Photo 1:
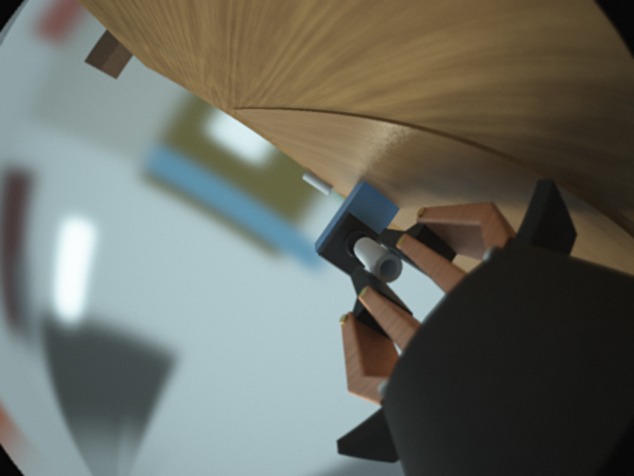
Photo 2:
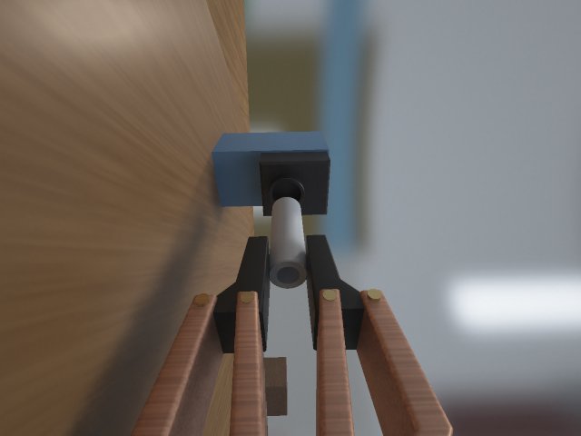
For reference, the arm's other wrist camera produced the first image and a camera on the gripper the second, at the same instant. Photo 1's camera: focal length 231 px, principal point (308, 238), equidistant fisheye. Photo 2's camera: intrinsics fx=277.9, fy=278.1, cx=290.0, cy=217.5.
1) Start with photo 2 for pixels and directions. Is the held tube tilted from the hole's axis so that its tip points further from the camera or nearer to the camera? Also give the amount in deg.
0 degrees
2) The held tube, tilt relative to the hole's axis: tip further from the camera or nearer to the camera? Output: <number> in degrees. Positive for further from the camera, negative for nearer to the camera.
0
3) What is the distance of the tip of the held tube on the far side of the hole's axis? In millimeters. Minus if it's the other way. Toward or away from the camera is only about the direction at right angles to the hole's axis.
-0.3
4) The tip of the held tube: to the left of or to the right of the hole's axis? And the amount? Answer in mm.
left, 0.4 mm
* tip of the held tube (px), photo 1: (365, 248)
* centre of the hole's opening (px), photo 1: (359, 244)
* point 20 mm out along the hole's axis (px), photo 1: (364, 248)
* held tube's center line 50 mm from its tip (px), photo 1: (385, 265)
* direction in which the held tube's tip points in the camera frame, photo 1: [0.00, -0.15, 0.99]
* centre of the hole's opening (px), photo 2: (286, 194)
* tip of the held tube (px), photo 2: (286, 209)
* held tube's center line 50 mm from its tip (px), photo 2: (287, 265)
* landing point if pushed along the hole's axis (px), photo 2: (286, 194)
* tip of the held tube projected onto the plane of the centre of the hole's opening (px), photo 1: (359, 244)
